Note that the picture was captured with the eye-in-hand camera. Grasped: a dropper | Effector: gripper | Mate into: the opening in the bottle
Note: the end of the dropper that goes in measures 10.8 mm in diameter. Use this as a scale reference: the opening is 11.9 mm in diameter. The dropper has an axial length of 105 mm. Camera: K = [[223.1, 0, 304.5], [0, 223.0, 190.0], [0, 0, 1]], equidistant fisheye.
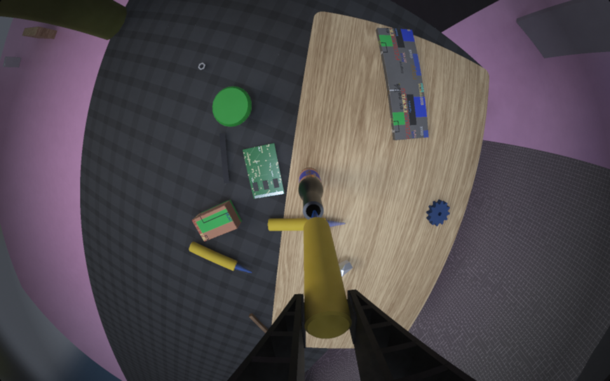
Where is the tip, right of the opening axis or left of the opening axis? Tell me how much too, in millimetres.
right, 0.8 mm
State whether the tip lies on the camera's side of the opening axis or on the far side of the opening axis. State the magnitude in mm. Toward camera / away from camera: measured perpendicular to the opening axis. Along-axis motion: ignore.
camera's side, 1.9 mm
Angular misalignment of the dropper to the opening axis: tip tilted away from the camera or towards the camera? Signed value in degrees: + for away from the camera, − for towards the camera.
-2.3
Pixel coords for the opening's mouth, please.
(313, 211)
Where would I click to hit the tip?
(314, 211)
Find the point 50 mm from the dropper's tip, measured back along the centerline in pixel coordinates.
(318, 247)
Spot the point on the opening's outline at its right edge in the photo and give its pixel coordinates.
(320, 210)
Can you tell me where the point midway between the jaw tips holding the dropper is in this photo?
(325, 306)
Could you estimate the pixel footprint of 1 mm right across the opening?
1.3
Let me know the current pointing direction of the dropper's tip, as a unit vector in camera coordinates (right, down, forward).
[-0.01, -0.31, 0.95]
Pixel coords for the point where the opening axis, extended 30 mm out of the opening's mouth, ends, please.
(315, 227)
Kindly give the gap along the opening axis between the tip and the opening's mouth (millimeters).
6.2 mm
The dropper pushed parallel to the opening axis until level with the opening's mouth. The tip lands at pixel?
(314, 208)
